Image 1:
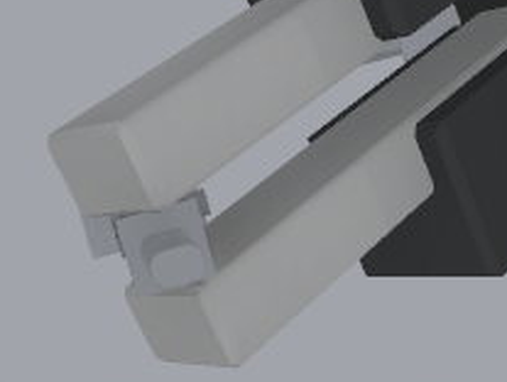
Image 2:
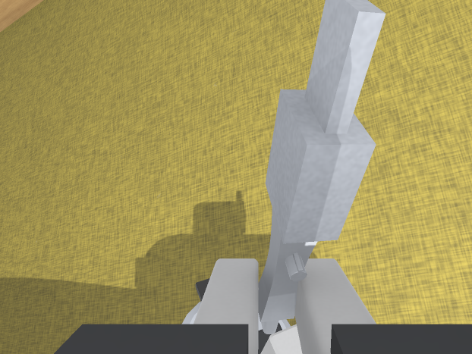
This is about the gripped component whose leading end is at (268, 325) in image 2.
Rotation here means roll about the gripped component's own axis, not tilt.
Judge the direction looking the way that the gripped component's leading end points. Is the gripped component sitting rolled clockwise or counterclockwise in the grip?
counterclockwise
